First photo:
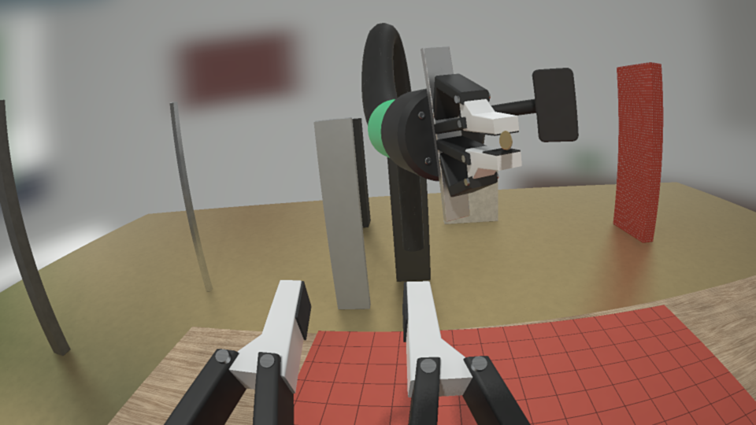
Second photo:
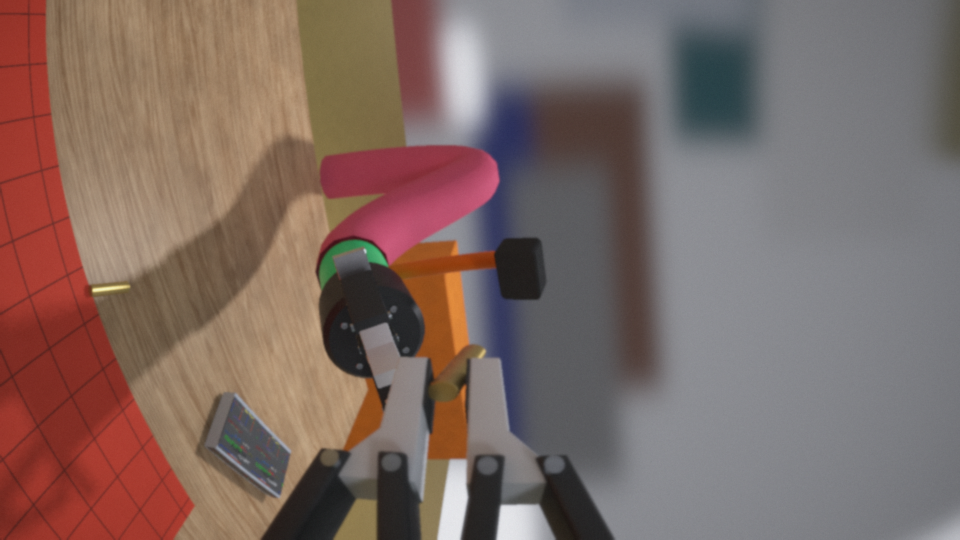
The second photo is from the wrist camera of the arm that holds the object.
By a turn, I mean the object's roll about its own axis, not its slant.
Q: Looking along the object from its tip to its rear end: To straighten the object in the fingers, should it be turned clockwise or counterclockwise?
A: counterclockwise
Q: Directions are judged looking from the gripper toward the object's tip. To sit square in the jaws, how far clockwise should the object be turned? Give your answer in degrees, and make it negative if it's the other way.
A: 8
